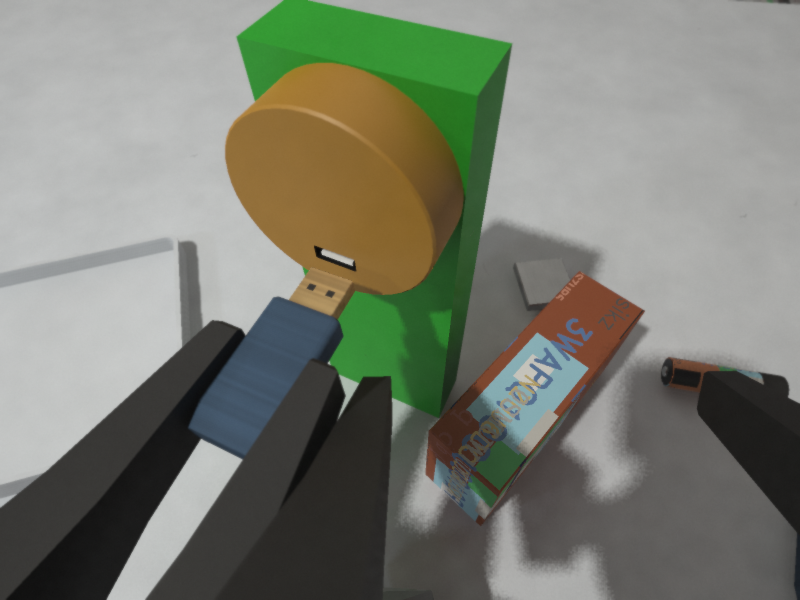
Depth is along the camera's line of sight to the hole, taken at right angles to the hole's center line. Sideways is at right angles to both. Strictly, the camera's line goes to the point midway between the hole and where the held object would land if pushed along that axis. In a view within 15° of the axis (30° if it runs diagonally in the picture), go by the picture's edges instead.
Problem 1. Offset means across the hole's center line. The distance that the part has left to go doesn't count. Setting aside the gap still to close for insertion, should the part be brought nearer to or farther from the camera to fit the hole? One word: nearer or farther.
farther

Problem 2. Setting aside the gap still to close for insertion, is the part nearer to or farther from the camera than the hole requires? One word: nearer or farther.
nearer

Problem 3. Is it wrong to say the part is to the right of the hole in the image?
No

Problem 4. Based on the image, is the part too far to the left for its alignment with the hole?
No

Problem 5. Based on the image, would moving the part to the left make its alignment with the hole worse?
No
